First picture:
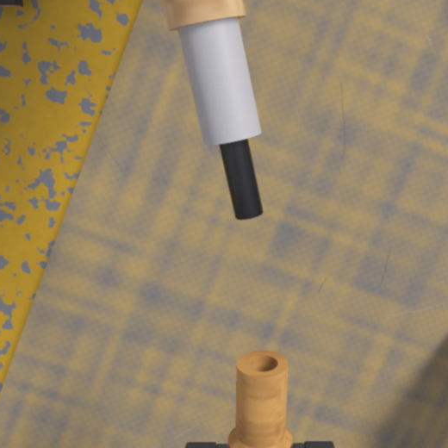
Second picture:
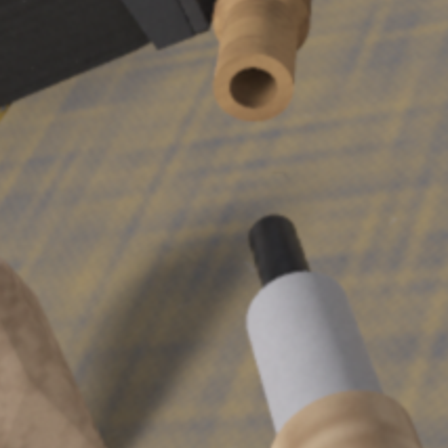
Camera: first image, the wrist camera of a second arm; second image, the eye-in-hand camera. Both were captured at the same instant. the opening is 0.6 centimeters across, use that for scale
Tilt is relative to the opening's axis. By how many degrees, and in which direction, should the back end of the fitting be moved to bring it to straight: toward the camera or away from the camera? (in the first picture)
5°, toward the camera
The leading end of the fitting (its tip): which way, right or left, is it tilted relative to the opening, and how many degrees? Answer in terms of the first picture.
Right, 13°
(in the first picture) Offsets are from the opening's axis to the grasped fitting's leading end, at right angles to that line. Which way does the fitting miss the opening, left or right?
left
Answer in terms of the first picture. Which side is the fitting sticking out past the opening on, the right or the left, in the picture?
left
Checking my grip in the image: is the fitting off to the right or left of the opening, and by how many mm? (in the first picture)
Left, 3 mm
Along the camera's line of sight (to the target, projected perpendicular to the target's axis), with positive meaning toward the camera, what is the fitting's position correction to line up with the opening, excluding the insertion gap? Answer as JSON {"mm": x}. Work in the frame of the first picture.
{"mm": 3}
